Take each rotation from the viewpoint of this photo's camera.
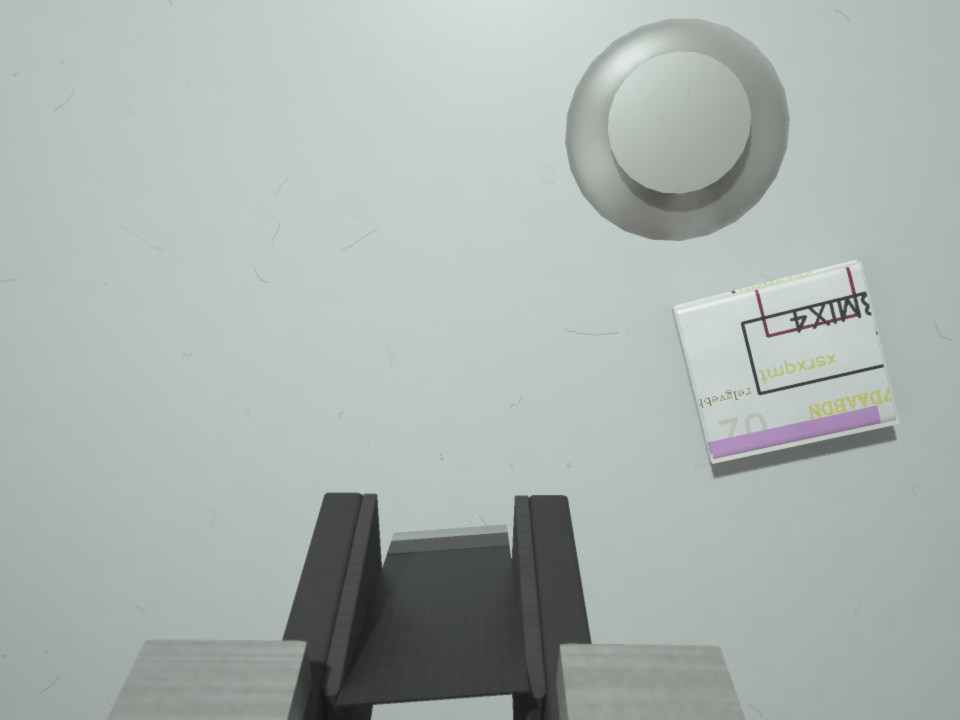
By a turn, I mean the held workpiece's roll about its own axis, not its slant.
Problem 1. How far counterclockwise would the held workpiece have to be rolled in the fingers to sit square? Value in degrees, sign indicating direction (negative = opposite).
-5.1
